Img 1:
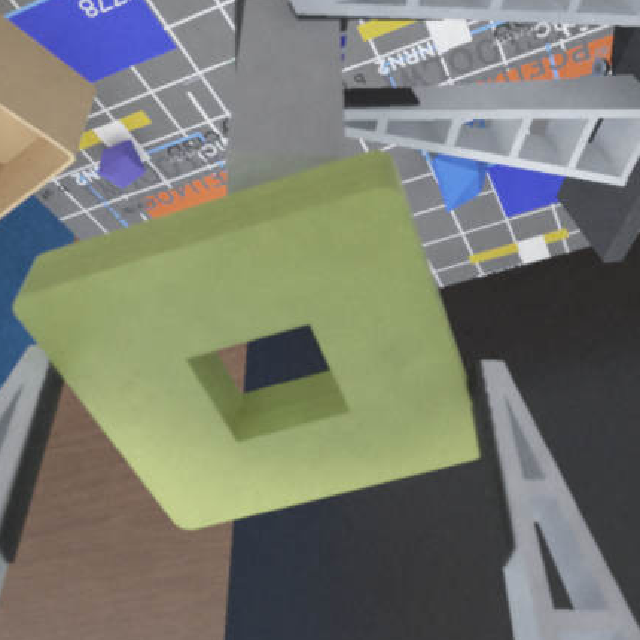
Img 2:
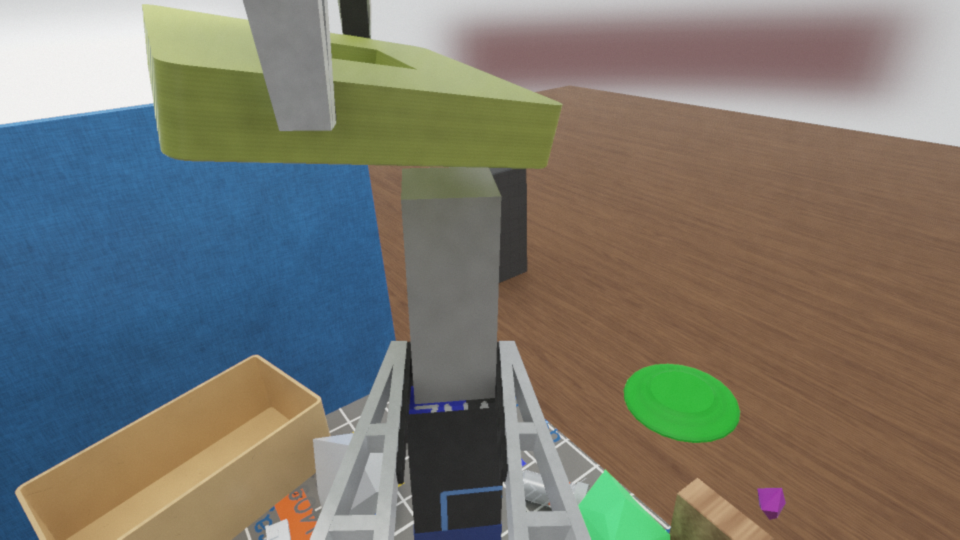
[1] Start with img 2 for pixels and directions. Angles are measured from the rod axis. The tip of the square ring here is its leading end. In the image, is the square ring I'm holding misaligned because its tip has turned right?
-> No
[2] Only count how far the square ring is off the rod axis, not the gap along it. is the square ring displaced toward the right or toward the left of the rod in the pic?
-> toward the left
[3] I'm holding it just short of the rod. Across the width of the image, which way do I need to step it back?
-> To the right.
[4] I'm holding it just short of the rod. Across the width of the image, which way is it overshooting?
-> To the left.
